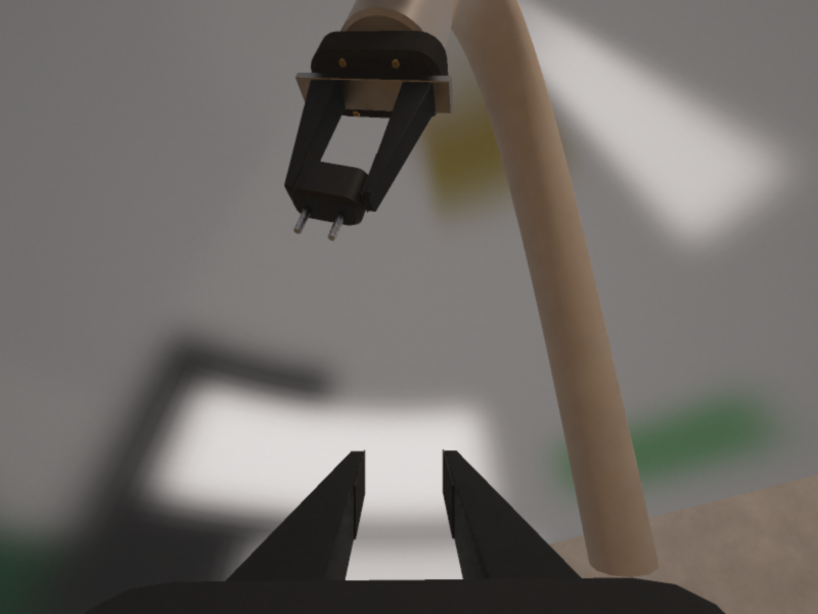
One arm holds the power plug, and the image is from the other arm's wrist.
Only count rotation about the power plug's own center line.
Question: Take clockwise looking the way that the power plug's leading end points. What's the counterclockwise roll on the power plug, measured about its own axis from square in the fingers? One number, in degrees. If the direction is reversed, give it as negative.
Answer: 6
